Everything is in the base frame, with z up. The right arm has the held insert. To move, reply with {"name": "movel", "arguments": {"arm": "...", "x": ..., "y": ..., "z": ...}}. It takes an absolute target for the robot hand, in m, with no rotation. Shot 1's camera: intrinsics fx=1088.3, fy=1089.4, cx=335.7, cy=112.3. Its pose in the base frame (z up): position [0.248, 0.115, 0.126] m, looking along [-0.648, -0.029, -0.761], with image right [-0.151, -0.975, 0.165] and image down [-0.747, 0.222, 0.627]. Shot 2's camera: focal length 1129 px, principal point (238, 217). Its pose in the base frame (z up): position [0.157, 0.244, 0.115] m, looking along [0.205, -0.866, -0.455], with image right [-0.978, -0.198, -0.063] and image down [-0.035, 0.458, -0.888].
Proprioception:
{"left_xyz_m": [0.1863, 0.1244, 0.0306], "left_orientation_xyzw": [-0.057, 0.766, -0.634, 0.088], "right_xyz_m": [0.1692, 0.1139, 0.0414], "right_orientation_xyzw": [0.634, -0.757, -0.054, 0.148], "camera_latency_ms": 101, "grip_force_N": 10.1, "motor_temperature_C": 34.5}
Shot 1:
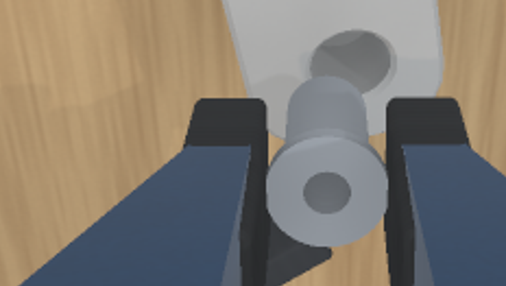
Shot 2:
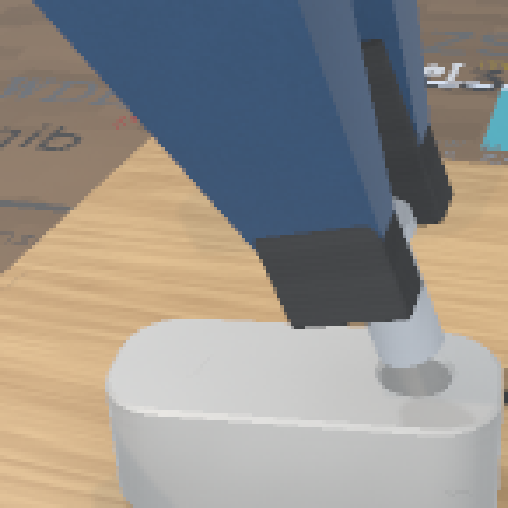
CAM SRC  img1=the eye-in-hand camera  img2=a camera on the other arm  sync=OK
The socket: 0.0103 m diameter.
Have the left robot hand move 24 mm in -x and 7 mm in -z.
{"name": "movel", "arguments": {"arm": "left", "x": 0.1623, "y": 0.1244, "z": 0.0236}}
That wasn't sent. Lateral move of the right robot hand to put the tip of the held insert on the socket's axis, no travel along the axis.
{"name": "movel", "arguments": {"arm": "right", "x": 0.1688, "y": 0.1095, "z": 0.0414}}
